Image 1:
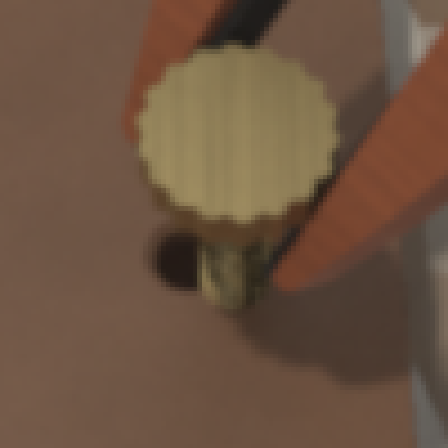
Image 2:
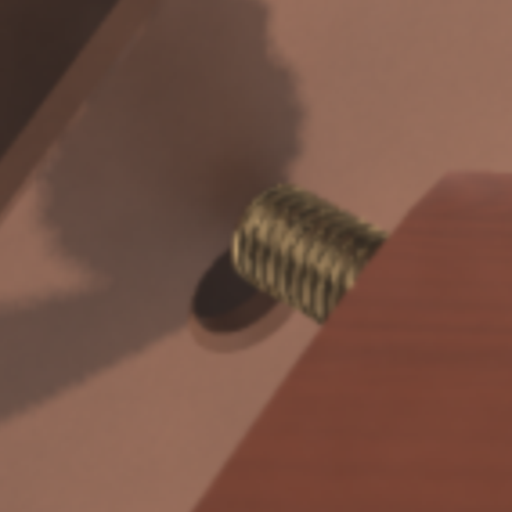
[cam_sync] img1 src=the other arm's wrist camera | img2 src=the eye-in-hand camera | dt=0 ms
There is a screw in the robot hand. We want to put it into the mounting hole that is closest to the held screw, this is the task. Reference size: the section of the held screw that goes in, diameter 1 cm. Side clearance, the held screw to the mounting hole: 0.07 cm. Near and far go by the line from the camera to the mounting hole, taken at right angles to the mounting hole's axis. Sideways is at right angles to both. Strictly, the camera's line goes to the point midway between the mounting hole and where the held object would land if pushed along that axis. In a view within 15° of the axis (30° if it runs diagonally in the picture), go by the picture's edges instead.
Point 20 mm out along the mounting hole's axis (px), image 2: (377, 417)
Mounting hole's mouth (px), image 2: (252, 292)
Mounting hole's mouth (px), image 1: (192, 253)
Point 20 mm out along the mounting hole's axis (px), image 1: (185, 167)
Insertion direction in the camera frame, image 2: [-0.63, -0.53, 0.57]
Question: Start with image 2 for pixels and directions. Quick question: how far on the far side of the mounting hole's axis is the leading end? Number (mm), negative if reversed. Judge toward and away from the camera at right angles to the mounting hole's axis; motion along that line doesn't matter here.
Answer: -8
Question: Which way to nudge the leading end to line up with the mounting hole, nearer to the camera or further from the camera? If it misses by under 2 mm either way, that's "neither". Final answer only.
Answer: Further
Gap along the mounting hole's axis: 3 mm
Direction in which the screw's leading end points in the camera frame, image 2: [-0.72, -0.36, 0.60]
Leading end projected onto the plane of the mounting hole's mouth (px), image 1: (236, 290)
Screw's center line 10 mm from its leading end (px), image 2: (346, 274)
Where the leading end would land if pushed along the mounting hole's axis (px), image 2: (254, 215)
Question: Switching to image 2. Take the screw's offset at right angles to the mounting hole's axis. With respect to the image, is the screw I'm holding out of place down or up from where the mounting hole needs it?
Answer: up
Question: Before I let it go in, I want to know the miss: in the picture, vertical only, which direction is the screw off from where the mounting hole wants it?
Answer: Up
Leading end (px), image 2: (271, 232)
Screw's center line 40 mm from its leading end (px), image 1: (237, 143)
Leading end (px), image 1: (236, 278)
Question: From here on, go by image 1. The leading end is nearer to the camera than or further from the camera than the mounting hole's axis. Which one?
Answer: Nearer
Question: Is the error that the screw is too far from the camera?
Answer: No
